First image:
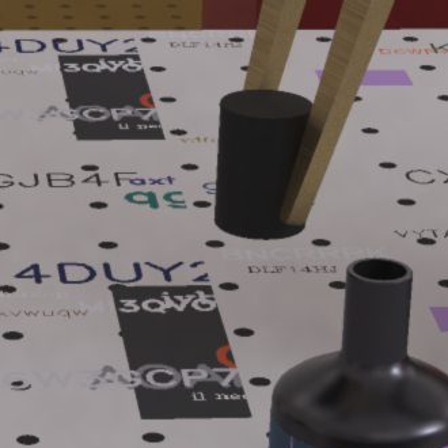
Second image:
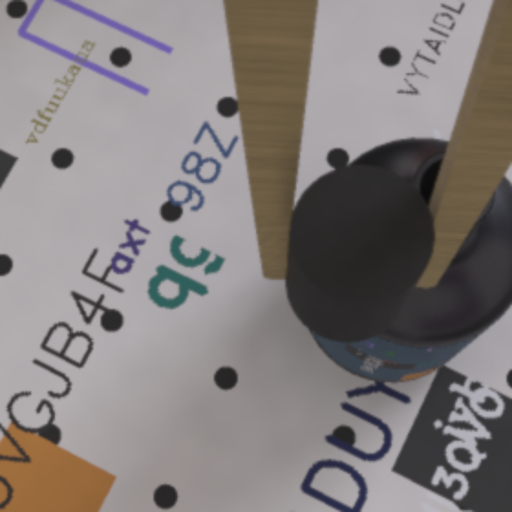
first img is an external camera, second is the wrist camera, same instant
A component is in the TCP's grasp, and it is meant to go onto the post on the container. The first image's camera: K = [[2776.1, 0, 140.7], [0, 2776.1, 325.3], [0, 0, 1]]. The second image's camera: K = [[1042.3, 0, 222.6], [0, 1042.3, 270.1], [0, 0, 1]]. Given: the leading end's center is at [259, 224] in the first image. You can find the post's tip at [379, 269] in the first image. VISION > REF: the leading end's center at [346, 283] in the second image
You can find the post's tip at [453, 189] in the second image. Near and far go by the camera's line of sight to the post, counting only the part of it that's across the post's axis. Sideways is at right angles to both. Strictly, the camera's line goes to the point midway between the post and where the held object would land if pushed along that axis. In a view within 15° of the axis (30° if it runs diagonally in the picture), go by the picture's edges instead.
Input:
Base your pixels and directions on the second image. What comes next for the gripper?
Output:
Shift the component 8.3 mm right and 25.1 mm away from the camera. Then guide it straight on.
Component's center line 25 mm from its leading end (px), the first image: [266, 112]
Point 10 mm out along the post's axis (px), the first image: [382, 226]
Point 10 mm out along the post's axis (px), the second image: [465, 169]
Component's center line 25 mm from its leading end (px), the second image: [360, 237]
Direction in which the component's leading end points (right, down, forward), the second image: [0.04, 0.26, 0.96]
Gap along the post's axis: 7.1 mm
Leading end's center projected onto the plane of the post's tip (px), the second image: [342, 292]
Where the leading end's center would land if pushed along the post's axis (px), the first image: [258, 254]
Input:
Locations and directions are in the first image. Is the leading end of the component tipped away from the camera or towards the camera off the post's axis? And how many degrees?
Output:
Towards, 1°
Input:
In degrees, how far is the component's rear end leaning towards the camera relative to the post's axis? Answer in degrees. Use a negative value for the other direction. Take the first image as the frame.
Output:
-1
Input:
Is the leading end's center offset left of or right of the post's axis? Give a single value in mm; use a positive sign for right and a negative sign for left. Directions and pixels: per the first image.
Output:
-26.0
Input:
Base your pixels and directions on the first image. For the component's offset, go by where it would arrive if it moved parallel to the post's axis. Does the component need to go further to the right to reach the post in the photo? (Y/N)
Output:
Y
